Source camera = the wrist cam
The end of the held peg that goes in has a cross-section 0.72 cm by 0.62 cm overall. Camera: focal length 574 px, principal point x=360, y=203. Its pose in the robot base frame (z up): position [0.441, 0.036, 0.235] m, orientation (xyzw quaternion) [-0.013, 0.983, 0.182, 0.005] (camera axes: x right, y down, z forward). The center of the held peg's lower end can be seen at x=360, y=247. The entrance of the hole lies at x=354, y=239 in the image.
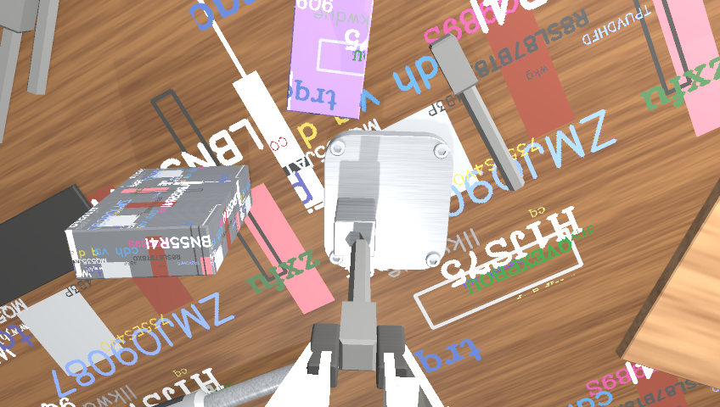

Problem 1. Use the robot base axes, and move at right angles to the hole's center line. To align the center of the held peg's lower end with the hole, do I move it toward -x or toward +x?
+x
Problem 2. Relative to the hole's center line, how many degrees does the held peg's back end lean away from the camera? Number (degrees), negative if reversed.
0.1
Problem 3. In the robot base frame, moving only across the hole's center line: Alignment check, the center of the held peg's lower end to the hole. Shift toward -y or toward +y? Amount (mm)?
2.4 mm -y
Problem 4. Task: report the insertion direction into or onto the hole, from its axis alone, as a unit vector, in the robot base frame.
[0.00, 0.00, -1.00]
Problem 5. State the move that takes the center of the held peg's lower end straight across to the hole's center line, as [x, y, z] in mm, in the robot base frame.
[2.4, -2.4, 0.0]
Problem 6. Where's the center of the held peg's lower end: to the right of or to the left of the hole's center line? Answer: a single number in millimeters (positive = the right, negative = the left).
2.4
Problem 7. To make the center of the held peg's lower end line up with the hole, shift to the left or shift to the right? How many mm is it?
2.4 mm left
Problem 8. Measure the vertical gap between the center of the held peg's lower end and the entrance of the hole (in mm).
1.6
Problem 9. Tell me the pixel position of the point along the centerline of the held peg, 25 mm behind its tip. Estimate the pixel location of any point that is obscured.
x=359, y=278
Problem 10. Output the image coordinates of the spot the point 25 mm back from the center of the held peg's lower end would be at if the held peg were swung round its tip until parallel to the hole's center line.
x=359, y=278
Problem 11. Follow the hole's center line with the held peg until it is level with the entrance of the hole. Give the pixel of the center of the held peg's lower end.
x=360, y=245
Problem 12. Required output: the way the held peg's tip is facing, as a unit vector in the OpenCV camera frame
[0.01, -0.36, 0.93]
